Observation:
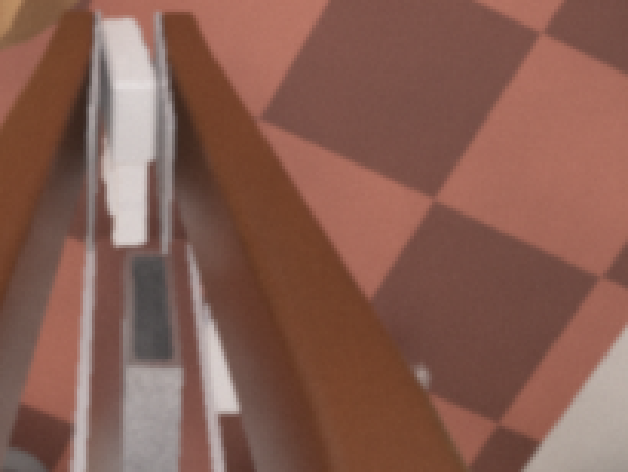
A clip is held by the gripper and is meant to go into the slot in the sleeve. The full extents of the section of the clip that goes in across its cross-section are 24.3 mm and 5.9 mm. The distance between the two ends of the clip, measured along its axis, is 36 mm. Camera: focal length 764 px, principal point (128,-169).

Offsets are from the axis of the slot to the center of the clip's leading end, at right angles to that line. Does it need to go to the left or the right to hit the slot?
right
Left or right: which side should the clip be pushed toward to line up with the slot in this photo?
right
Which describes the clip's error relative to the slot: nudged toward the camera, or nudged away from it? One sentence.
It's nudged away from the camera.
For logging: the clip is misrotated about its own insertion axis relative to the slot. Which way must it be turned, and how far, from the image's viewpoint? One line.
clockwise 8 degrees
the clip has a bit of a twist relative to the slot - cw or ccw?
ccw
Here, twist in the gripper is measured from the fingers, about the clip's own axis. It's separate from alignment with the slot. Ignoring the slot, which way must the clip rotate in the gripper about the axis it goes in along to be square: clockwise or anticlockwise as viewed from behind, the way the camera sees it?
clockwise
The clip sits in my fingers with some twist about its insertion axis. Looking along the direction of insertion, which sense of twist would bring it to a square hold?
Clockwise
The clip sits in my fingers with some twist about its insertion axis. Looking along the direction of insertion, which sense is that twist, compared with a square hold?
Counterclockwise
